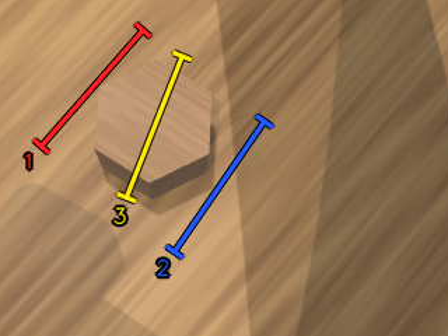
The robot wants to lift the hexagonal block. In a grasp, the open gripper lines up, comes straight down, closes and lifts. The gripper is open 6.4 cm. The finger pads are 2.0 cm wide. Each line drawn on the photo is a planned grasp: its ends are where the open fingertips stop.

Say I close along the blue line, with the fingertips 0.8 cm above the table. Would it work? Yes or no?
No
